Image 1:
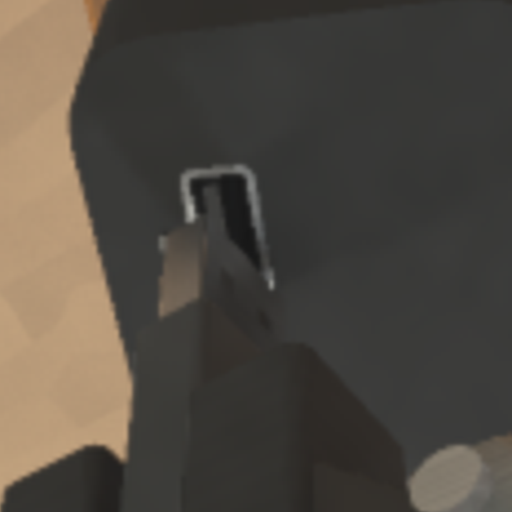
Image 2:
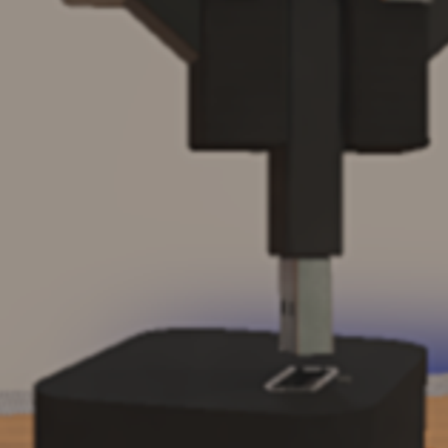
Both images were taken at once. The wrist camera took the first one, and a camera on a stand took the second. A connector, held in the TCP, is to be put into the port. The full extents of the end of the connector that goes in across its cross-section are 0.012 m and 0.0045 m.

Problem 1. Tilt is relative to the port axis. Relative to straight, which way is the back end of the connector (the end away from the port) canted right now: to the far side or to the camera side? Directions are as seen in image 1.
Far side

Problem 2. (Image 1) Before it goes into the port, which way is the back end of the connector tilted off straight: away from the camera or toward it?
The back end is tilted 5° away from the camera.

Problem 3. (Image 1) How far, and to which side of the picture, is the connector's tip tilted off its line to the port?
5° to the left

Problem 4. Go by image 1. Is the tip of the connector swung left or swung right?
It's swung left.

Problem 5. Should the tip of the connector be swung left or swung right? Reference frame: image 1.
It should be swung right.

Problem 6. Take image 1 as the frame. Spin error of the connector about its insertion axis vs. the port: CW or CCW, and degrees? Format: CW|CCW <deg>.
CCW 26

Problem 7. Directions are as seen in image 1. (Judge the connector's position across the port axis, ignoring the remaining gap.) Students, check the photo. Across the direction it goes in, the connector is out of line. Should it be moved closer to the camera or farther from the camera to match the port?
Closer

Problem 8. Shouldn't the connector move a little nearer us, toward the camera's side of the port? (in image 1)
Yes
